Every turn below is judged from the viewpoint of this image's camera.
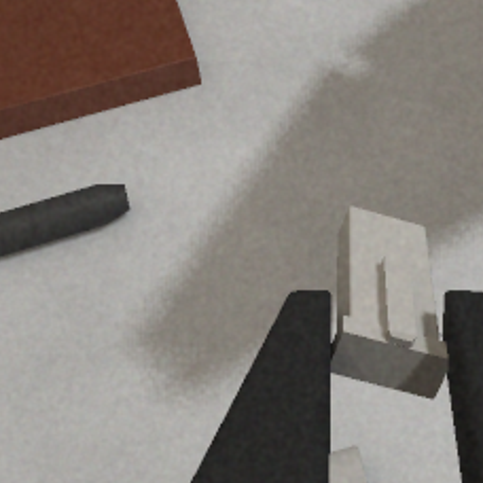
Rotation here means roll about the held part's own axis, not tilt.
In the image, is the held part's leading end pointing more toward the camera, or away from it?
Away

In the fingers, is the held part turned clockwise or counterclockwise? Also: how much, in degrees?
Clockwise, 18 degrees
